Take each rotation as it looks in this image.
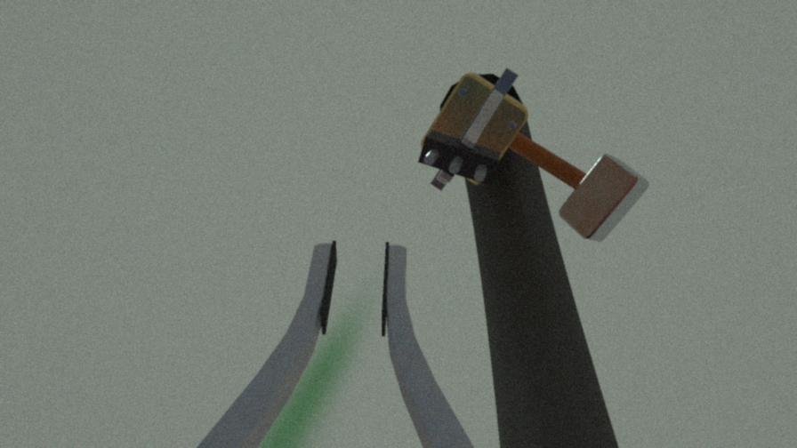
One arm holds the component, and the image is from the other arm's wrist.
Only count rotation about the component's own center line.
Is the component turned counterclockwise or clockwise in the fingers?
counterclockwise
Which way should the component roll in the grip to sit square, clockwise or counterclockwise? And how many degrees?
16 degrees clockwise
